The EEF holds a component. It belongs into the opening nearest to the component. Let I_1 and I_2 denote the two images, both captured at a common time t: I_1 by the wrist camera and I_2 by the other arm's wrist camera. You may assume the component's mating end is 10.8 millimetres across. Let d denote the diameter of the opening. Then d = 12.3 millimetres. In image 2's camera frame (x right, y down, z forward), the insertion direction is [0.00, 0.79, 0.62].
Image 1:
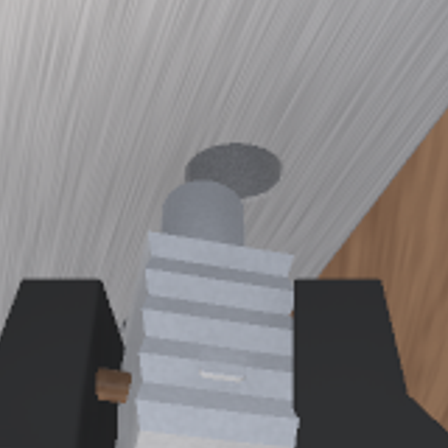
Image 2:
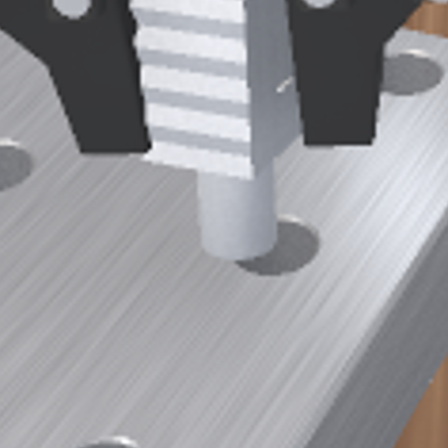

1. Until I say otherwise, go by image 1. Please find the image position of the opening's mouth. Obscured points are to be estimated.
(235, 175)
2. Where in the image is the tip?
(203, 209)
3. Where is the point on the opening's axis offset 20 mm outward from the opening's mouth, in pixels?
(236, 311)
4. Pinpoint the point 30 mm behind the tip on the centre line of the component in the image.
(200, 400)
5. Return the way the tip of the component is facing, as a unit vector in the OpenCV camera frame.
[-0.07, -0.74, 0.66]
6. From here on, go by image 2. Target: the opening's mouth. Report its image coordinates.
(274, 244)
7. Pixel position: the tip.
(239, 242)
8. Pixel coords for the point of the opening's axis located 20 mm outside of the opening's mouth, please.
(263, 134)
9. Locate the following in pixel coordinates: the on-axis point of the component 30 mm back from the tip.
(228, 46)
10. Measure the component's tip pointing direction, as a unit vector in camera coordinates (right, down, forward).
[-0.02, 0.90, 0.44]
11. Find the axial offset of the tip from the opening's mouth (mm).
3 mm
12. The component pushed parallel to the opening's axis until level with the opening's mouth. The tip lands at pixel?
(241, 258)
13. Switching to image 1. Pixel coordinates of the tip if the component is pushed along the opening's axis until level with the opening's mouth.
(203, 190)
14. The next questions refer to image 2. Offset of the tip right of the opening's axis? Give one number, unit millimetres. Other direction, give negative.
-5
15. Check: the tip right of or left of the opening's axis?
Left
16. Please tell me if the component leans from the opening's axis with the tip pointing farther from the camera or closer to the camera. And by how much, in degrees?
Closer, 12°
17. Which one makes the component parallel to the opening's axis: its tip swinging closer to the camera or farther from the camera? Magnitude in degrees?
Farther, 12°
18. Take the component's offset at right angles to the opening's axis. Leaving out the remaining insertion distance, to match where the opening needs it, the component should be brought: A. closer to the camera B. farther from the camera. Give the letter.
B
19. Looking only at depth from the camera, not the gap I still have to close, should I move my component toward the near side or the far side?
Toward the far side.
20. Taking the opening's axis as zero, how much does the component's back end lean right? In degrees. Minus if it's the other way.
3
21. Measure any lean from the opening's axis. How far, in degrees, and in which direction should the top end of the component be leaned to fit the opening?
3° to the left
